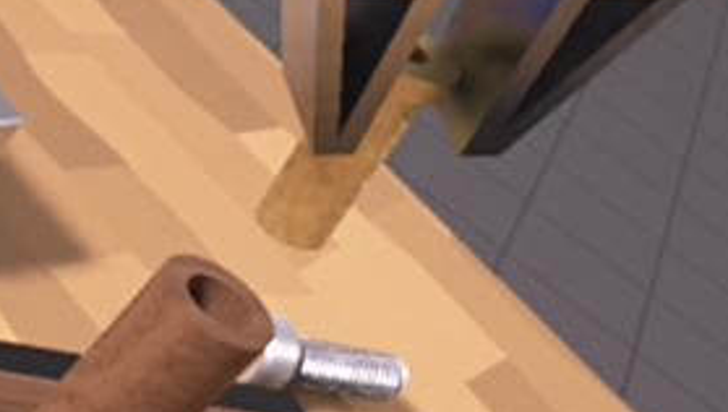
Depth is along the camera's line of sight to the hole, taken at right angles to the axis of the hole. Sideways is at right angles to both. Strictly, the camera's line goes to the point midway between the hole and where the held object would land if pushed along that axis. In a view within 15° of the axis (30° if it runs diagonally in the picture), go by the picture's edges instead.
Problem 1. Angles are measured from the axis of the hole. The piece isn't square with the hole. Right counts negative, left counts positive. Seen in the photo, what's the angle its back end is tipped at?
9°
